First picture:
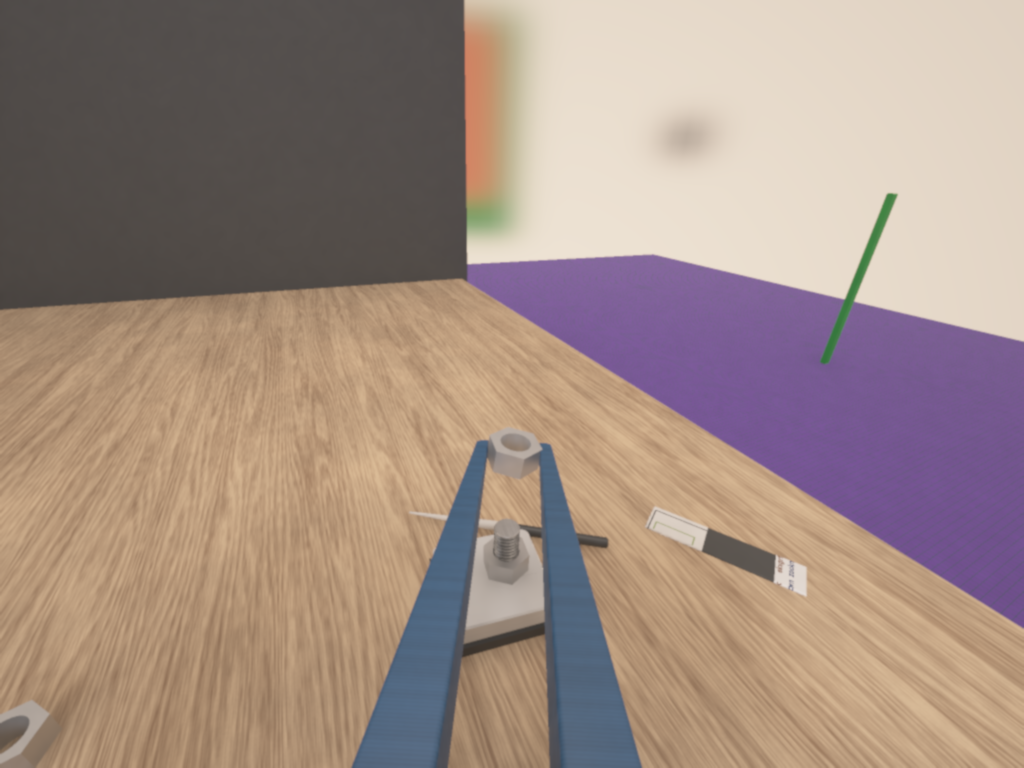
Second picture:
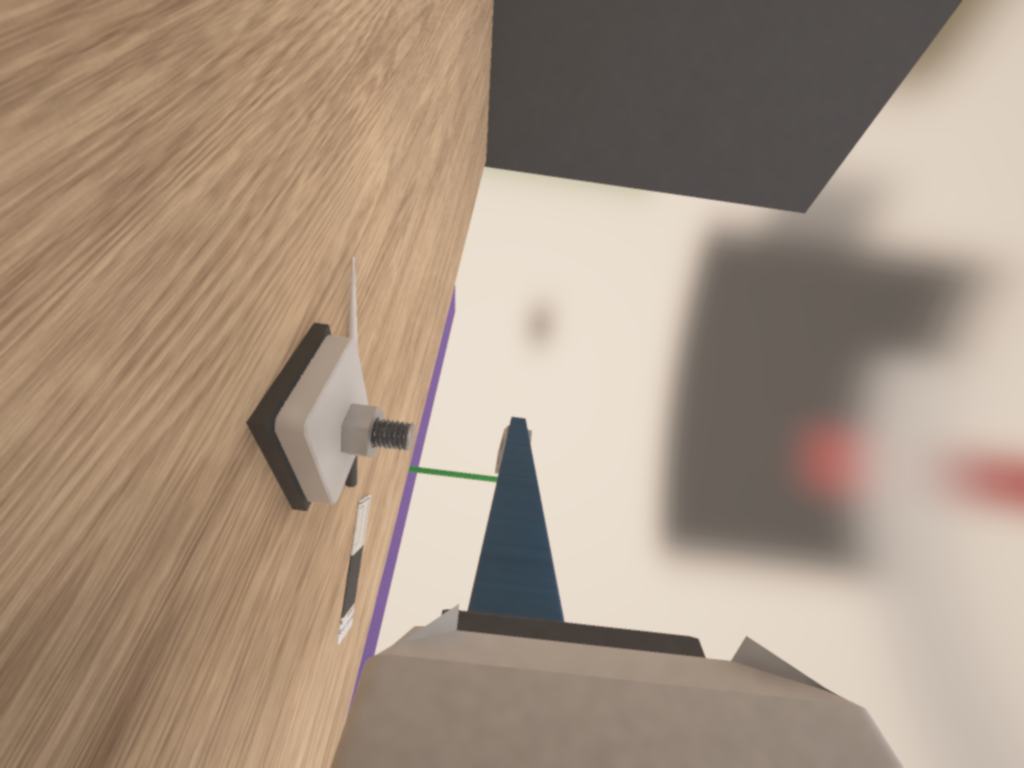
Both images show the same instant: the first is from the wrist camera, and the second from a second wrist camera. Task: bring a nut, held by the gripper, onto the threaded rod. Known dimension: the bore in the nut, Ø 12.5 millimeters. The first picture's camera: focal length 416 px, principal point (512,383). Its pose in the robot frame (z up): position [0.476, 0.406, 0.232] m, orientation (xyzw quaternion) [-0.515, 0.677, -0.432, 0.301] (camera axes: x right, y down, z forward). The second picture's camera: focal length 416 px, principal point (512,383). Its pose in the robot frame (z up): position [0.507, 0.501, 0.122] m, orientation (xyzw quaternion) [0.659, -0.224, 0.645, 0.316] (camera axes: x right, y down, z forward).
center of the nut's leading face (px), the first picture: (511,462)
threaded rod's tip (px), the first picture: (507,527)
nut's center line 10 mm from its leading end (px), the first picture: (515,442)
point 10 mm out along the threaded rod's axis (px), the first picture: (507,510)
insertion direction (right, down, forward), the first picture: [-0.04, 0.89, 0.45]
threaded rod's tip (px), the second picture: (411,437)
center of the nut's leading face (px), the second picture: (500,449)
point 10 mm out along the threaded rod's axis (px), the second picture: (436,440)
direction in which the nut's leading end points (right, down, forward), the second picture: [-0.97, -0.24, -0.09]
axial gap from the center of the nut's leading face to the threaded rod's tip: 36.3 mm
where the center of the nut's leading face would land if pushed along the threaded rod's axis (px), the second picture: (411,438)
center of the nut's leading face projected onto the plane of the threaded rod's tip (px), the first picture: (508,527)

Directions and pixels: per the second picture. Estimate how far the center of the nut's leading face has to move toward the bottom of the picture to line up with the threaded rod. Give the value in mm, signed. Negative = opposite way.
-0.5

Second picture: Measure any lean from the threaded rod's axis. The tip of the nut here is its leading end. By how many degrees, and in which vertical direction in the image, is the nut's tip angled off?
6° up

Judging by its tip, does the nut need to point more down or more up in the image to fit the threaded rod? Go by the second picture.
down

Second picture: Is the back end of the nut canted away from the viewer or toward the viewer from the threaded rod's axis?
away
